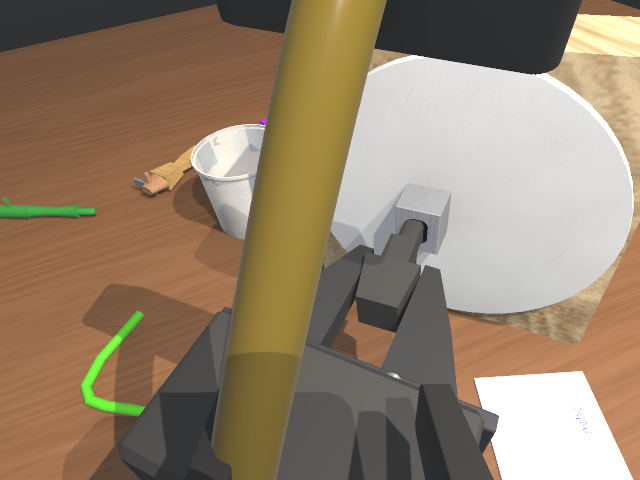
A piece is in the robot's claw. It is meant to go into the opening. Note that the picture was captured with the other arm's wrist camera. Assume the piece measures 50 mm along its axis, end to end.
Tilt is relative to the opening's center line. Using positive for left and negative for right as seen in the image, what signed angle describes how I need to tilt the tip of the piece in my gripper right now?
-2°
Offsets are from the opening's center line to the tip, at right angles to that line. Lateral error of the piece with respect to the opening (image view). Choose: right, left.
Left
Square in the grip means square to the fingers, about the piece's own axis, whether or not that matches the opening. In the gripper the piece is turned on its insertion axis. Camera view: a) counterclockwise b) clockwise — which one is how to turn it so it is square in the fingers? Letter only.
b
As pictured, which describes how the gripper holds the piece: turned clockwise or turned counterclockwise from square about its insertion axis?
It's held turned counterclockwise from square.
